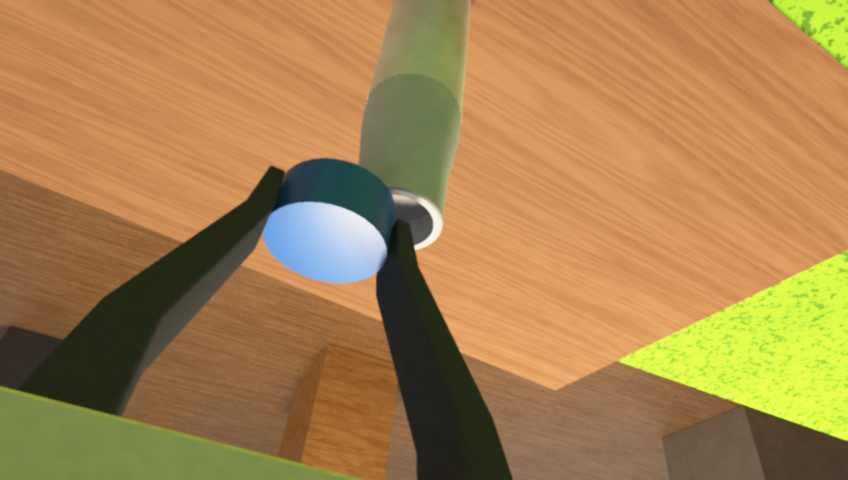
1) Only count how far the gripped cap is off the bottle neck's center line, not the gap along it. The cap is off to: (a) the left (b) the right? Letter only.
a
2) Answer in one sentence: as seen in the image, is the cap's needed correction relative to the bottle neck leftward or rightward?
Its needed correction is rightward.
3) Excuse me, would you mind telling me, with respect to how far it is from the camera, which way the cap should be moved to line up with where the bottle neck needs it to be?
Farther from the camera
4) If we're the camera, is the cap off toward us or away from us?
toward us
